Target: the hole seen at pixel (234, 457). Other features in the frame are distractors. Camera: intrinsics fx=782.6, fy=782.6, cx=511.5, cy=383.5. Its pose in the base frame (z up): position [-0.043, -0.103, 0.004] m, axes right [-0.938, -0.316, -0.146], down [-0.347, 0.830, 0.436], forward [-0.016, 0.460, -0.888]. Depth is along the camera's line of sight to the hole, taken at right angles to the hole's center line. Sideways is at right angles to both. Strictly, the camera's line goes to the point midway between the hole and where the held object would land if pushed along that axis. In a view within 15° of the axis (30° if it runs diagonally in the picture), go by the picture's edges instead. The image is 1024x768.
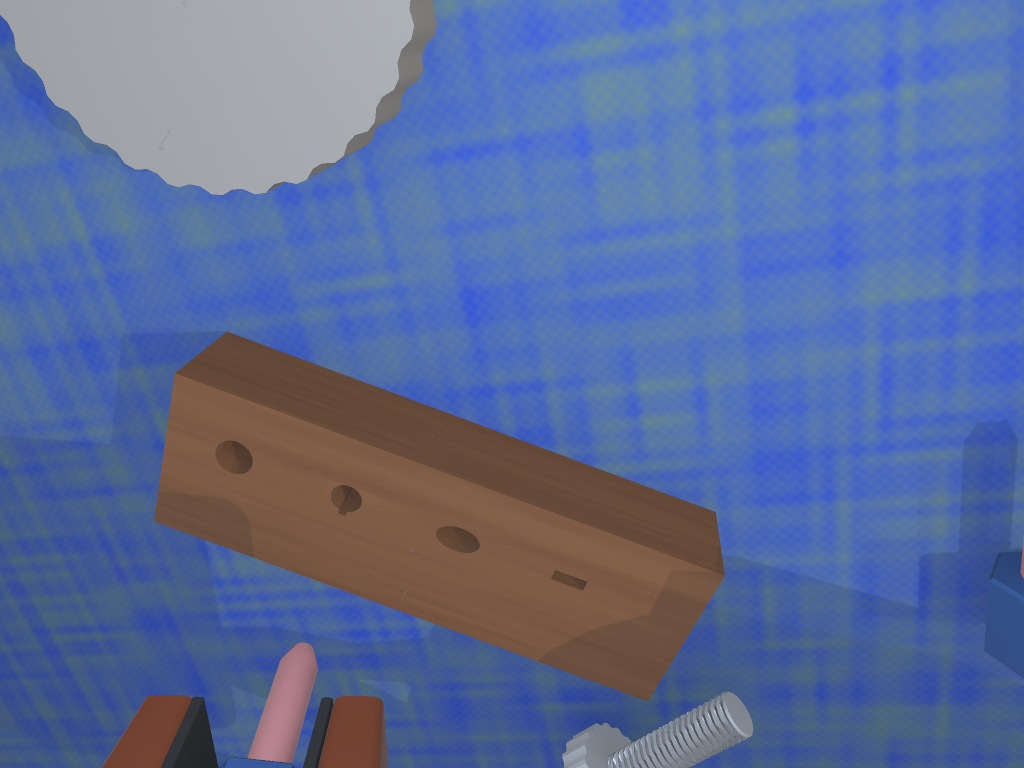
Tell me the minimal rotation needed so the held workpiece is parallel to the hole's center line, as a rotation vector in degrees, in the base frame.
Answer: [-4, 9, 0]
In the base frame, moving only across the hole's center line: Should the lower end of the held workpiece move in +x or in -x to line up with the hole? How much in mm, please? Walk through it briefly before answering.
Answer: Move right ≈ -23.9 mm, along [-0.96, 0.26, 0.00]
Move away from the camera ≈ -11.6 mm, along [0.26, 0.96, 0.00]
x: -23.9 × -0.96 + -11.6 × 0.26 = 19.9 mm
Final answer: +x, 19.9 mm
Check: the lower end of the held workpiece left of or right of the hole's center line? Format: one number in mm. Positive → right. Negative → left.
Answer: 23.9
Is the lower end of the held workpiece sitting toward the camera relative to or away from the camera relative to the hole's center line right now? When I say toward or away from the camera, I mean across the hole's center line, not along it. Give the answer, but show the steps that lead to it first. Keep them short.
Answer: Tip at x=303, y=650, hole at x=234, y=457
Gap along the axis ≈ 13.4 mm
Pushed straight in, it lands at x=336, y=587
Its miss has a component of 57.3 px away from the camera
Scale that way ≈ 4.96 px/mm
Offset = 57.3 / 4.96 = 11.6 mm
Final answer: Away
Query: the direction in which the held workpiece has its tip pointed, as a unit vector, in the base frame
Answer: [0.15, 0.06, -0.99]
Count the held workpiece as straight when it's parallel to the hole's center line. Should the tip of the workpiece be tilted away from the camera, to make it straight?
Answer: No
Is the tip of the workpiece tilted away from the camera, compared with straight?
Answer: Yes
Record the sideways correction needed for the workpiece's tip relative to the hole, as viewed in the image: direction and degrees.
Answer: Right, 7°
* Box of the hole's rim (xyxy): [215, 440, 252, 474]
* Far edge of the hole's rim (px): x=226, y=470
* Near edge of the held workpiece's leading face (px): x=308, y=643
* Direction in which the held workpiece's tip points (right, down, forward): [-0.01, -0.43, 0.90]
